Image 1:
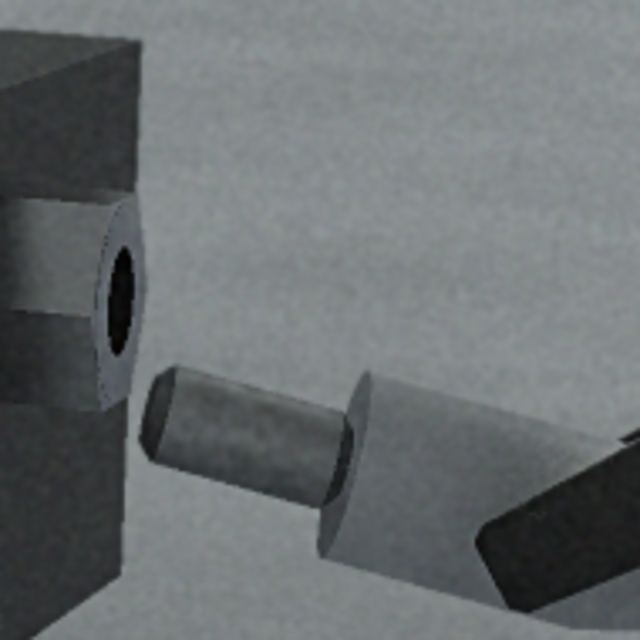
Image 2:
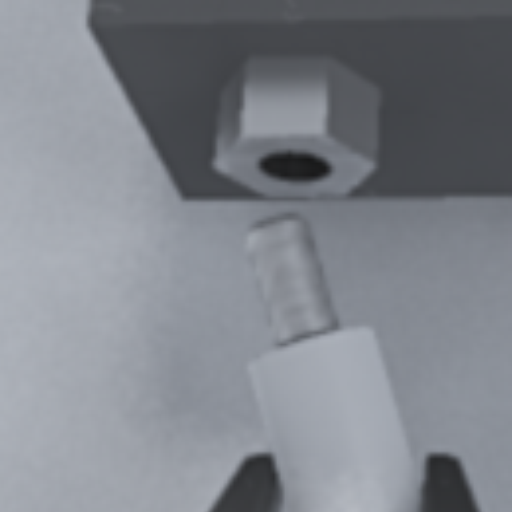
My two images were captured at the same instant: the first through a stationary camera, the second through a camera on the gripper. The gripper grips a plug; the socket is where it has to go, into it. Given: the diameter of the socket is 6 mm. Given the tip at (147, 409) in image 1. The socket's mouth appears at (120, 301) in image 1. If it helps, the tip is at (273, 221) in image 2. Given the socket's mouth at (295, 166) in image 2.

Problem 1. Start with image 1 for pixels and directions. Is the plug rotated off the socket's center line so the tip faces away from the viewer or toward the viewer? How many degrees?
19 deg toward
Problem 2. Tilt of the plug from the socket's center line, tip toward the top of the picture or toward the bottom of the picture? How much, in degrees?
10 deg up
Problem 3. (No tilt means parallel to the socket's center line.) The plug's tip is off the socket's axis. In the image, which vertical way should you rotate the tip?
Down
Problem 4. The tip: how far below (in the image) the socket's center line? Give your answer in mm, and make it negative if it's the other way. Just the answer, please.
5.7
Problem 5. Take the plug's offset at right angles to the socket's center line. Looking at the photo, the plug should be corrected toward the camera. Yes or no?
No
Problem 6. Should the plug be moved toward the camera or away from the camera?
away from the camera
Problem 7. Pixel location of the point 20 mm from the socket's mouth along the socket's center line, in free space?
(483, 335)
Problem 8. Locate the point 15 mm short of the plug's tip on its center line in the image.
(415, 484)
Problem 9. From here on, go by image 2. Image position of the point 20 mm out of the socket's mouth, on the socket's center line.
(279, 405)
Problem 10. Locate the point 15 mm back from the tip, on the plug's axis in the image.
(324, 395)
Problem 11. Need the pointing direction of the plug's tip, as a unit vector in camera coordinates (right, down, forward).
[-0.29, -0.94, 0.19]
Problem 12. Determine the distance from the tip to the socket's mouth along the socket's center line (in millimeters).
2.4
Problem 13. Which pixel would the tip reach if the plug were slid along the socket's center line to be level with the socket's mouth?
(275, 194)
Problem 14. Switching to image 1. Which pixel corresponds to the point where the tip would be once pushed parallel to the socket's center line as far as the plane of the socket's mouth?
(104, 404)
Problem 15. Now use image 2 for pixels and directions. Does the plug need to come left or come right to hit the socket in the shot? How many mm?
Right, 1.4 mm
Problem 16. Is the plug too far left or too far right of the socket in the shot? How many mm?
Left, 1.4 mm
